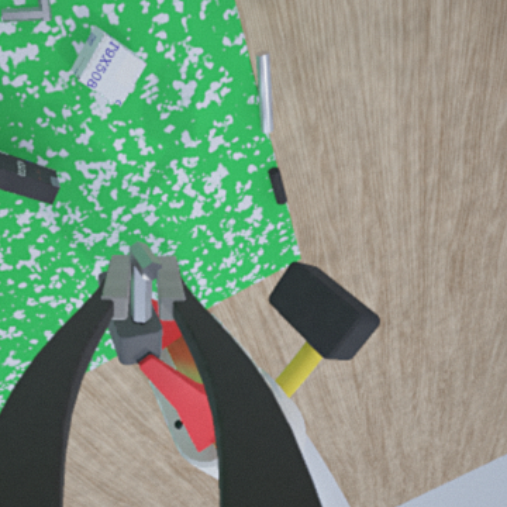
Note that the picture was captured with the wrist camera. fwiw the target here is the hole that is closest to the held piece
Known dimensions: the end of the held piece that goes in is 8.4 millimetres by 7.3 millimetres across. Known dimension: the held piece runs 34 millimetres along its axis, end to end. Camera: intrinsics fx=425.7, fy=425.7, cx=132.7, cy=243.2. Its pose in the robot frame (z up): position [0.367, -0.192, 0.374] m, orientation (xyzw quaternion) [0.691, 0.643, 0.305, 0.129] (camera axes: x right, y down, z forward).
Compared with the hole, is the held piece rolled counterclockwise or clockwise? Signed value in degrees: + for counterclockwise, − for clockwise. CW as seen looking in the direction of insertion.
5
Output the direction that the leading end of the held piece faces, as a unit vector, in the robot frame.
[1.00, 0.00, 0.07]
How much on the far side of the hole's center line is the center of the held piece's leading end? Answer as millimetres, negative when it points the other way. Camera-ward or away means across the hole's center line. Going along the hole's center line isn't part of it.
-5.1
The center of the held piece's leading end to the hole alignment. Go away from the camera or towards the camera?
Away
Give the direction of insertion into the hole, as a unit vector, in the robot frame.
[1.00, 0.00, 0.07]
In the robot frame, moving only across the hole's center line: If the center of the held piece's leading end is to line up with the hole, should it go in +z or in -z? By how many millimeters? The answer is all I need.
5.0 mm -z
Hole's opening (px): (140, 317)
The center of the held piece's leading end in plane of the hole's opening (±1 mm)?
No
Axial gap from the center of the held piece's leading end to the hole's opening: 5.3 mm
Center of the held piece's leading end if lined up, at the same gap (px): (140, 308)
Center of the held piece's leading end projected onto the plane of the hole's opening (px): (141, 326)
